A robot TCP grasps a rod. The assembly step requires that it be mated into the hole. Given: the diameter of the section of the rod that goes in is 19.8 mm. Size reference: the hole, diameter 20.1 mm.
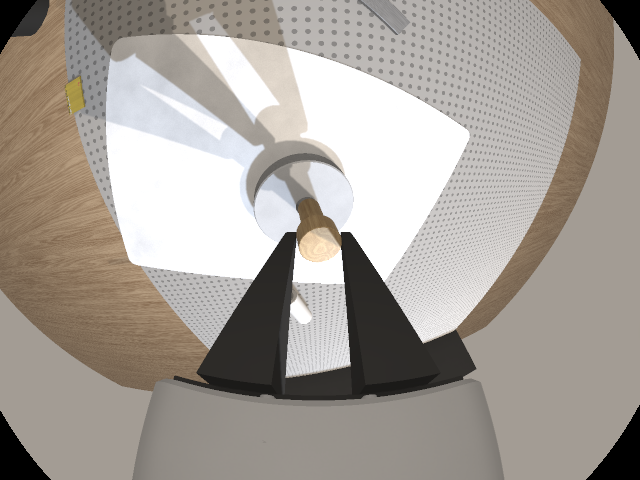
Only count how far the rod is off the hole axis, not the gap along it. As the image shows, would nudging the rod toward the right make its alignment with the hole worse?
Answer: Yes

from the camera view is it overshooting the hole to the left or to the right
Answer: to the right

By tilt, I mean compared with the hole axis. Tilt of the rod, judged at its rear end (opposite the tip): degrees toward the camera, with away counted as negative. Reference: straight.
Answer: 6°
